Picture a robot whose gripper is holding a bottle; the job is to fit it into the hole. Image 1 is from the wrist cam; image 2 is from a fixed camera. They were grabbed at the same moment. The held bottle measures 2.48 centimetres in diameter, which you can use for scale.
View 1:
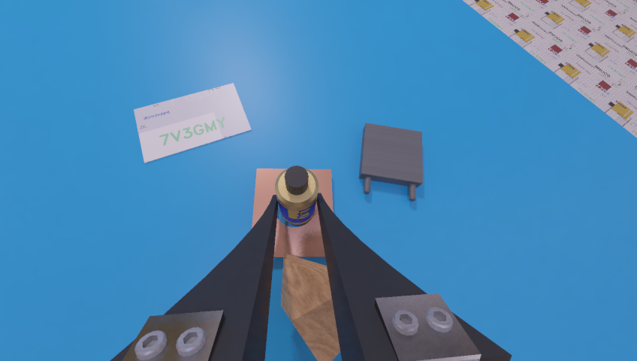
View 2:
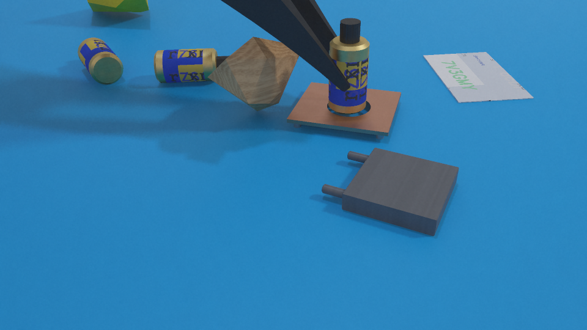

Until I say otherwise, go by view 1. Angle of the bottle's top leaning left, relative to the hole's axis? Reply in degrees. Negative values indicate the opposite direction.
0.0
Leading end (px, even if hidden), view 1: (297, 208)
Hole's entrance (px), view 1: (295, 207)
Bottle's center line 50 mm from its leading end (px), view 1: (296, 182)
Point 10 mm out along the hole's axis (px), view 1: (294, 203)
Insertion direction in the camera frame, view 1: [-0.07, 0.38, 0.92]
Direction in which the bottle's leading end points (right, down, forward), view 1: [-0.07, 0.38, 0.92]
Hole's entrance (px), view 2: (348, 106)
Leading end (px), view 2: (346, 107)
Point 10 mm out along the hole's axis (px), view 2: (349, 92)
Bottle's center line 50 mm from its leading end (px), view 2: (349, 34)
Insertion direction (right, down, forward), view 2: [0.03, 0.83, 0.56]
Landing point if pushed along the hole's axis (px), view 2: (346, 107)
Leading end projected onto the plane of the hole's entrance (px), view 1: (297, 208)
